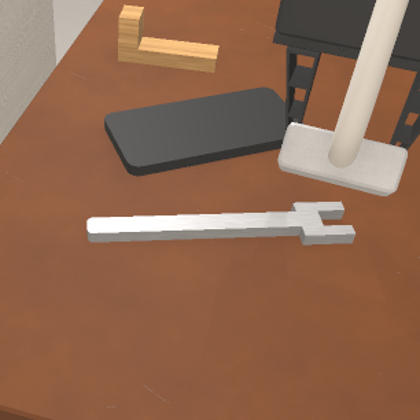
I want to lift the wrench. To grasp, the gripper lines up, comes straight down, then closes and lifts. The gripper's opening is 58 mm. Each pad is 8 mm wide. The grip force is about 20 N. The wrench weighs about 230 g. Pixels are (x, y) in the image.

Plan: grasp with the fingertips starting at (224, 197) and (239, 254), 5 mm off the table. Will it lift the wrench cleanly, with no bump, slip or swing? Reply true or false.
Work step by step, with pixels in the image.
Way in: clear.
The fingers overlap it by 4 mm from their tips.
Width at the pads: 15 mm
Once gripped, the pads press on it head-on.
Weight: about 230 g
Center of mass: (230, 225), 1 mm horizontally from the middle of where it's gripped
The pads can hold that.
Answer: true
